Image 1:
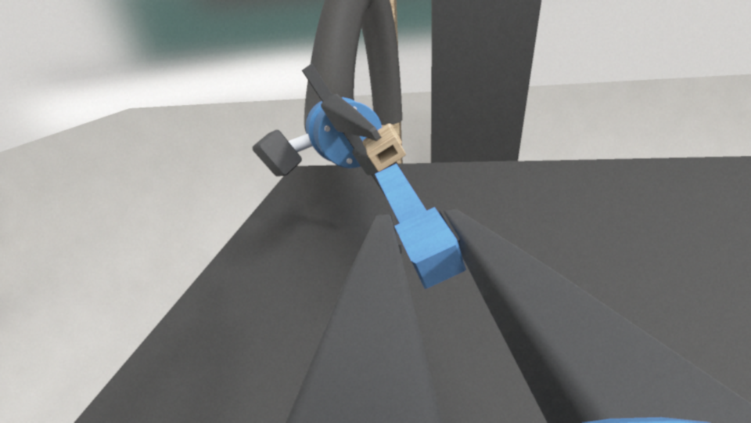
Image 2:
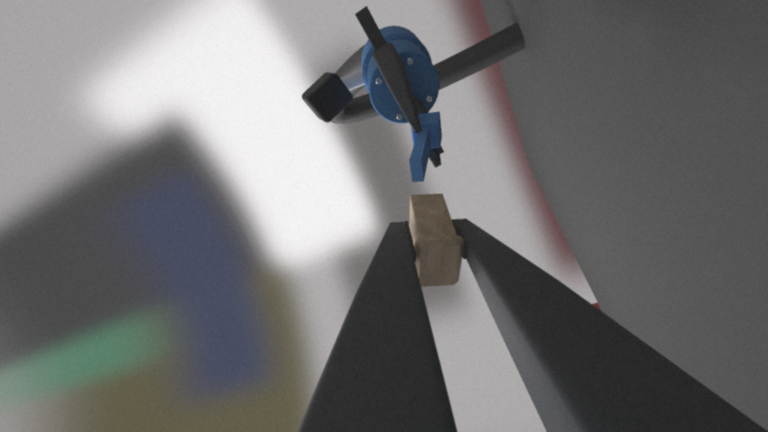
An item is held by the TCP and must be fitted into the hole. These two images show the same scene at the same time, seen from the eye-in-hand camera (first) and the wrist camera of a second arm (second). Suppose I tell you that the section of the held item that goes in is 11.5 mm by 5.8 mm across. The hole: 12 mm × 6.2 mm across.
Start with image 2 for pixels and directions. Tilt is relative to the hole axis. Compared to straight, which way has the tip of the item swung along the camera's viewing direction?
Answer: Toward the camera

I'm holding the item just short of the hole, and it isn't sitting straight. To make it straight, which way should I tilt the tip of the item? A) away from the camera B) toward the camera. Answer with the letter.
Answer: A

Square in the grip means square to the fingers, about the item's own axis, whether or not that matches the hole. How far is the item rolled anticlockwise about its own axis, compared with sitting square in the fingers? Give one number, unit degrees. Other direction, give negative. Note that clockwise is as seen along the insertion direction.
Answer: +19

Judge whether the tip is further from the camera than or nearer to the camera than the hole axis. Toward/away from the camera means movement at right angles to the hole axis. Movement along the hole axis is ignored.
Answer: nearer

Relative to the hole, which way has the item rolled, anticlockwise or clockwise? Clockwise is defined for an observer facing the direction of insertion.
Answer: clockwise

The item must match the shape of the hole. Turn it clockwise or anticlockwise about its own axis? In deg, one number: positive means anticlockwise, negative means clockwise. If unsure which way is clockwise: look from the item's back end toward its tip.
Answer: +9
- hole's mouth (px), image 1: (386, 154)
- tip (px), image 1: (387, 173)
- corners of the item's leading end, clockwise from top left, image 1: (375, 174), (396, 163), (400, 173), (379, 183)
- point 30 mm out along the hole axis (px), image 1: (392, 170)
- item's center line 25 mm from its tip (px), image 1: (403, 200)
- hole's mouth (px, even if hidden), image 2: (425, 212)
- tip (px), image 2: (416, 171)
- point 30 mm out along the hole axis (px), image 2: (416, 176)
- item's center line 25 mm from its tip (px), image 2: (421, 150)
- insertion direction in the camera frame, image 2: [0.04, 0.60, -0.80]
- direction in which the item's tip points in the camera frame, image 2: [-0.19, 0.55, -0.81]
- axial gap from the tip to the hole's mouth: 30.2 mm
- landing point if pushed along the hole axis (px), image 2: (425, 207)
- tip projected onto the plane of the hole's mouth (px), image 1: (382, 156)

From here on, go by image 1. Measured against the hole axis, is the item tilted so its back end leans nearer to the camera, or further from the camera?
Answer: further
